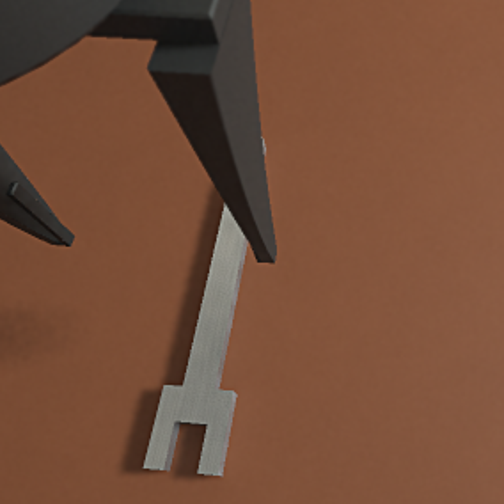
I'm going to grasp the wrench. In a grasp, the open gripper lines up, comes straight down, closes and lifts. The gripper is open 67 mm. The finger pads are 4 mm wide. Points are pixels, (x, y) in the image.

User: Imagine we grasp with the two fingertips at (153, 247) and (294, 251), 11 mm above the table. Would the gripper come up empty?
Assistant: Yes
